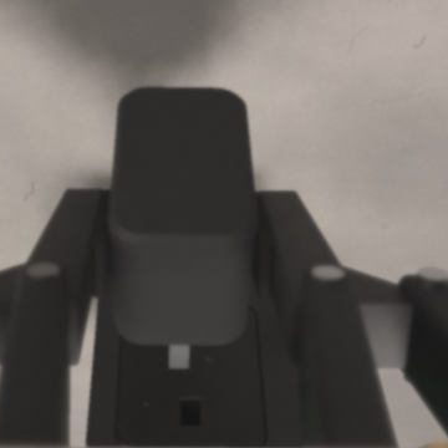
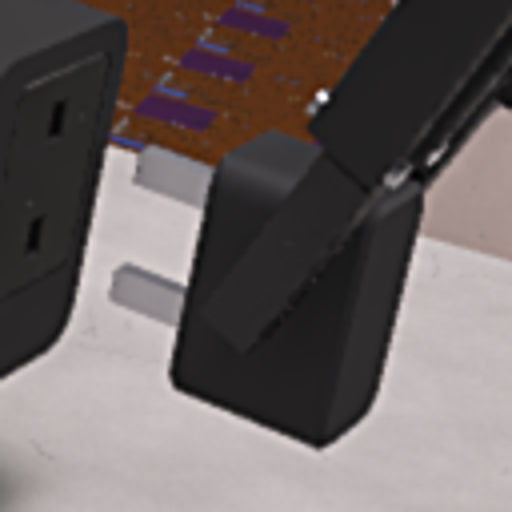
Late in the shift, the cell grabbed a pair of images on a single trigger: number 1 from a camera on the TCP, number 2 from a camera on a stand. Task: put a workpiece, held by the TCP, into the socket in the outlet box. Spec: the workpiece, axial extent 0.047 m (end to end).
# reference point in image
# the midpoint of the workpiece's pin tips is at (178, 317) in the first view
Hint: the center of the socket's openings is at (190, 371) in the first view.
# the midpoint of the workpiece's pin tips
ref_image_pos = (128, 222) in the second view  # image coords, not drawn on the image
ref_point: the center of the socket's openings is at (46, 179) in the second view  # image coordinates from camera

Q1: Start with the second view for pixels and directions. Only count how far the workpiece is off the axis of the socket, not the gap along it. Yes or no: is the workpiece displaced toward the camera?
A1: No

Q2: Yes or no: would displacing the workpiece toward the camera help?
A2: Yes

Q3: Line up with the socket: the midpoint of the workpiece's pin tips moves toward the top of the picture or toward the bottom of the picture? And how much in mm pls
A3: 1.8 mm up

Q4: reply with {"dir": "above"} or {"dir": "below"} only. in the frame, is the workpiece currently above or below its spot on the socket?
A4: {"dir": "below"}

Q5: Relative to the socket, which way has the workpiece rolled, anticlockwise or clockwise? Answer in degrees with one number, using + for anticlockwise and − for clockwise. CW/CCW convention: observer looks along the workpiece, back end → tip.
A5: 0

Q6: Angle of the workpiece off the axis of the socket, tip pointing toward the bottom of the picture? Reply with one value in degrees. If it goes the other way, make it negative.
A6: 0

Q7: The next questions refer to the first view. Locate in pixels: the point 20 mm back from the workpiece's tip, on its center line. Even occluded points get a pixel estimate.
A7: (180, 255)

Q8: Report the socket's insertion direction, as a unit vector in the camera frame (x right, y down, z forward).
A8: [-0.02, 0.70, 0.72]

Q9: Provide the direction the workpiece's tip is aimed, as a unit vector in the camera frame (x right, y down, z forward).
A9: [-0.02, 0.70, 0.72]

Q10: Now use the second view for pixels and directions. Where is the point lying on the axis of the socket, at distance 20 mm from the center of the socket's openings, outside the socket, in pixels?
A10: (147, 218)

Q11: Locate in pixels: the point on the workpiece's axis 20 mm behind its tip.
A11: (231, 263)

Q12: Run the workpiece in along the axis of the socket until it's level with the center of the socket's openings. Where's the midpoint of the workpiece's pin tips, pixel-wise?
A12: (50, 192)

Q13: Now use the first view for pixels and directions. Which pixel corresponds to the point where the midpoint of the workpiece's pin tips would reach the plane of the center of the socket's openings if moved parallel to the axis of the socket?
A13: (177, 359)

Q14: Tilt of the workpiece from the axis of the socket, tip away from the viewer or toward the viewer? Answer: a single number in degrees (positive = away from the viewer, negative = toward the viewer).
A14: 0

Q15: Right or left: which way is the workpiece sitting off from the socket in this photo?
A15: left

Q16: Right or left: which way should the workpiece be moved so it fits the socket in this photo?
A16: right
